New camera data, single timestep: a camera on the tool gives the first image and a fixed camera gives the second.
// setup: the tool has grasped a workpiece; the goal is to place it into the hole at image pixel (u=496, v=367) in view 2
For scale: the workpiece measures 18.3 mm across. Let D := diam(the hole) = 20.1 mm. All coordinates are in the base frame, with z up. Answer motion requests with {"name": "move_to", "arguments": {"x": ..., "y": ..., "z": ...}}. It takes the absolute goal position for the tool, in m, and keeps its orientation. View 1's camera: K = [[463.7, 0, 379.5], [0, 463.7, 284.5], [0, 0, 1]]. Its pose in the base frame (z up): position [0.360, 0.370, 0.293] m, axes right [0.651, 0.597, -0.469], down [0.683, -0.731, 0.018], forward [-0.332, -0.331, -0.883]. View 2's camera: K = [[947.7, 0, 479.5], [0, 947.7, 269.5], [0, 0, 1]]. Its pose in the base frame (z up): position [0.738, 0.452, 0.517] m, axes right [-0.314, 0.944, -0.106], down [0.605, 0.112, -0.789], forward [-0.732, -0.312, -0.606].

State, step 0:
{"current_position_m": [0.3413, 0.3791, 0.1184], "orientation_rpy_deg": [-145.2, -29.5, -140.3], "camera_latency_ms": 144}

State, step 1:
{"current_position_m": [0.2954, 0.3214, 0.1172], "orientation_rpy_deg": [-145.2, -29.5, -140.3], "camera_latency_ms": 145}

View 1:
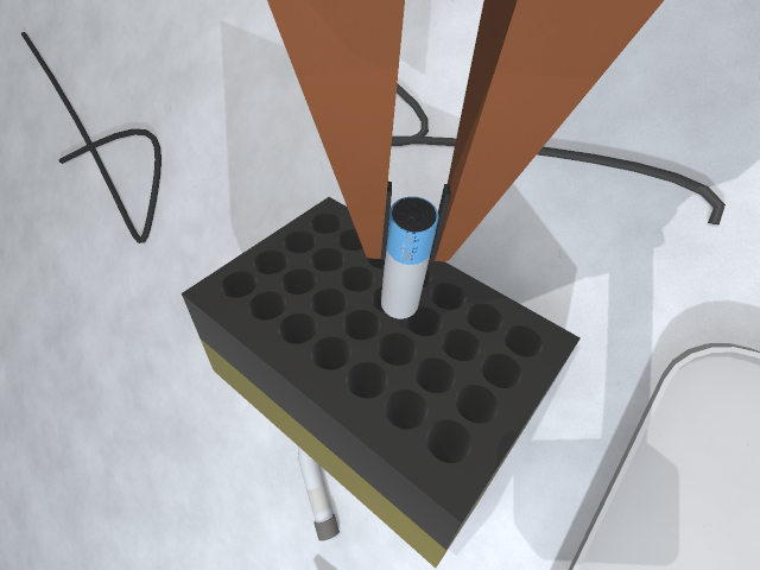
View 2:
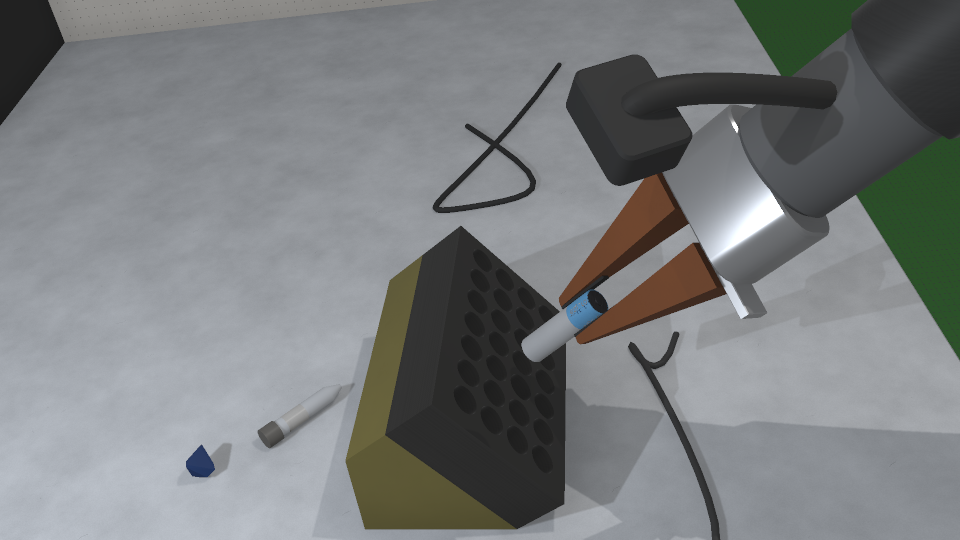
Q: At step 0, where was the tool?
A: [0.3413, 0.3791, 0.1184]
